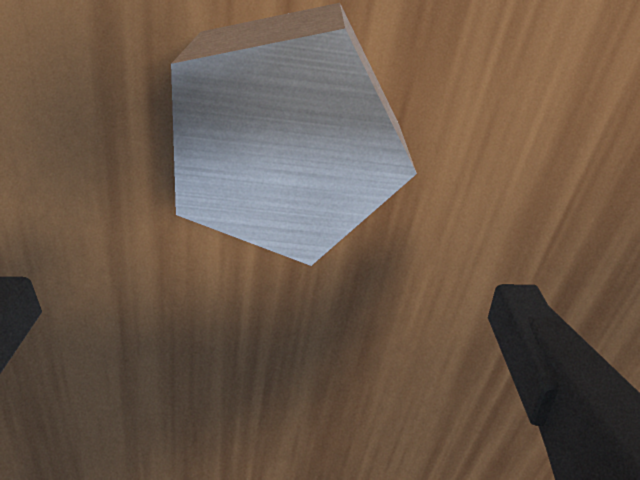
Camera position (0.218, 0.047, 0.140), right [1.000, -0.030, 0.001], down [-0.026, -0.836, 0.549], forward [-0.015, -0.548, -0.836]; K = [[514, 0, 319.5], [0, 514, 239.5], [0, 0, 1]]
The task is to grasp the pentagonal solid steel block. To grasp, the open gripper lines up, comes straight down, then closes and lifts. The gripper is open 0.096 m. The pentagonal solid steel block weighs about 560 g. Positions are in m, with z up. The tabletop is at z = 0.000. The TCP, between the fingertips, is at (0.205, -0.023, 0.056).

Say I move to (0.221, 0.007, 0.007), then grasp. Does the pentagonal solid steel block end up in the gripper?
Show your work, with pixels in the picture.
Open fingertips: (147, 80) and (519, 88)
Their height above the table: 0.007 m
Way in: clear.
The fingers overlap it by 0.024 m from their tips.
Width at the pads: 0.047 m
Once gripped, the pads press on it about 20° from head-on.
Weight: about 560 g
Center of mass: (287, 132), 0.010 m horizontally from the middle of where it's gripped
The pads can hold that.
Answer: Yes
